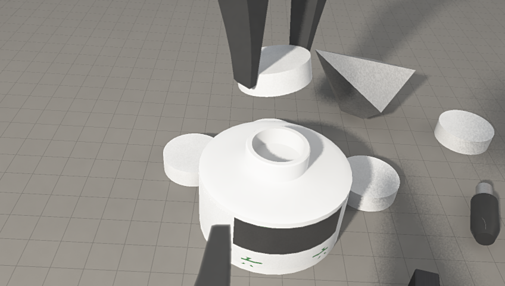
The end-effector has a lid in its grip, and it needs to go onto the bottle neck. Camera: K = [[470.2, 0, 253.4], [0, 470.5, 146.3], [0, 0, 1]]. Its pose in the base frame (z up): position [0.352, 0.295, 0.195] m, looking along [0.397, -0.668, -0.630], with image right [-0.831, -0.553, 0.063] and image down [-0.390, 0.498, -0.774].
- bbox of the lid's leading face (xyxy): [238, 65, 312, 97]
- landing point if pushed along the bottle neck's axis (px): (271, 118)
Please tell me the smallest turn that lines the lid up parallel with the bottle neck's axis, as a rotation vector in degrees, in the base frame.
[0, -14, 0]
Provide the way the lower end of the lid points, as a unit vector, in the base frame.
[-0.24, 0.00, -0.97]
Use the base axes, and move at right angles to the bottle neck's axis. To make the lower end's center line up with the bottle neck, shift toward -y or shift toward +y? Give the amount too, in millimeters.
+y, 16.2 mm
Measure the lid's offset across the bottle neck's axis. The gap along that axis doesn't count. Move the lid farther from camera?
No
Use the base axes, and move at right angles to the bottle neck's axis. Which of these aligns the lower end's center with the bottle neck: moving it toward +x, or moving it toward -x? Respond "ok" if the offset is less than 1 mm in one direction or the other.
-x
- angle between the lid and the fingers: 16.2°
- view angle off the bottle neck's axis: 51.5°
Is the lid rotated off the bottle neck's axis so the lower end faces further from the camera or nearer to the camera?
nearer
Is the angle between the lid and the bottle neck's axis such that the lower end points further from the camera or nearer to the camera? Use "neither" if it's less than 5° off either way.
nearer
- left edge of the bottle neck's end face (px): (247, 141)
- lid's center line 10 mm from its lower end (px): (272, 61)
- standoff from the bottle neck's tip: 23.2 mm
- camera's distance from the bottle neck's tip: 23.1 cm
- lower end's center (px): (275, 80)
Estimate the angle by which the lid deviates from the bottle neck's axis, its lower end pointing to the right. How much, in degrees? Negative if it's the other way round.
+12.2
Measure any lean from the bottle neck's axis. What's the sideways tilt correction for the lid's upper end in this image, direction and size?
Right, 12.2°
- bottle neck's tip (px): (278, 144)
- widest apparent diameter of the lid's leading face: 74 px
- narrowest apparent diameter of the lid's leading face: 30 px
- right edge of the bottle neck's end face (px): (309, 148)
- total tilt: 13.7°
